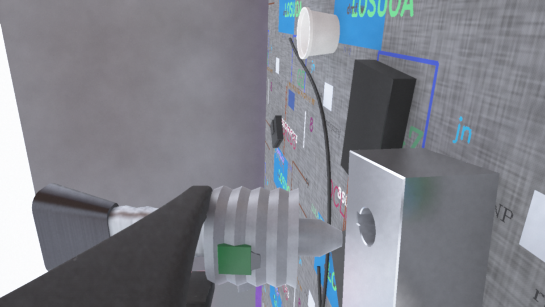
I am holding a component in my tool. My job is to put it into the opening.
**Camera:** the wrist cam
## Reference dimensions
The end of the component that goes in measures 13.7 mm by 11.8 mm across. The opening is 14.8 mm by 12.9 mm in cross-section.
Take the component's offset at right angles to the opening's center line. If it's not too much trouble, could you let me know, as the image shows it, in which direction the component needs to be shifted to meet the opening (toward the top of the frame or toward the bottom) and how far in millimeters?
Toward the top of the frame, 3.3 mm
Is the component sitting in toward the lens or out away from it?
in
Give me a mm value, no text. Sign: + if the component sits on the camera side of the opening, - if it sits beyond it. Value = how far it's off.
7.0
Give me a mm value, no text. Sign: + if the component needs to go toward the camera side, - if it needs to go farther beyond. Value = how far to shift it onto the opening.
-7.0
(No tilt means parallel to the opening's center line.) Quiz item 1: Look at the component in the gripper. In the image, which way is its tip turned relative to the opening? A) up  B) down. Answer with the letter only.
B
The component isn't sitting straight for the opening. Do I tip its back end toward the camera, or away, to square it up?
Toward
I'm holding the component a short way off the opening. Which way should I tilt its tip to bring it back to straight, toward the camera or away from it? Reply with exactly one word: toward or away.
away
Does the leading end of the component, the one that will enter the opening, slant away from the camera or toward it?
toward
